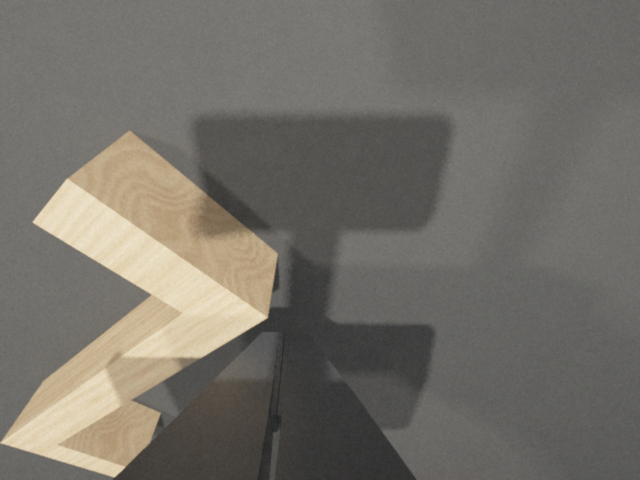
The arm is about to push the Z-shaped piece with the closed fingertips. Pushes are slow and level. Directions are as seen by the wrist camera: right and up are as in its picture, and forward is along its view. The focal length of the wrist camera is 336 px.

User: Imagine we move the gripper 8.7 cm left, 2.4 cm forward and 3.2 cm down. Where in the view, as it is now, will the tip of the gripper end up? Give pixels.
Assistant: (73, 400)

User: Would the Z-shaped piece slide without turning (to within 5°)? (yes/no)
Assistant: yes
